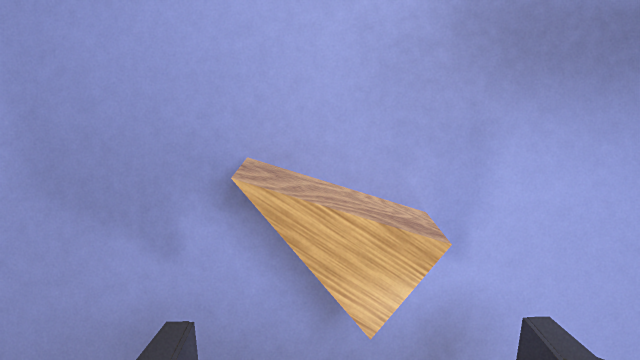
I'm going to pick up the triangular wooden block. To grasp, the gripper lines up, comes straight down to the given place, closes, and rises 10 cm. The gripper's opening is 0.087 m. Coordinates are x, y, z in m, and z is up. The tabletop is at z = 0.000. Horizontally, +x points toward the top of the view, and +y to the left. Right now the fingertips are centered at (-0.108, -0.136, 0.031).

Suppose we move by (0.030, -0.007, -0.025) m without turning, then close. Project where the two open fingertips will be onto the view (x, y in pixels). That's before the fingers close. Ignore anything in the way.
(234, 214) and (511, 211)

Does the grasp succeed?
Yes.

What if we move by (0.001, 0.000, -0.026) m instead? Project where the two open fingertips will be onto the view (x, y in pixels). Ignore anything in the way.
(220, 294) and (478, 291)
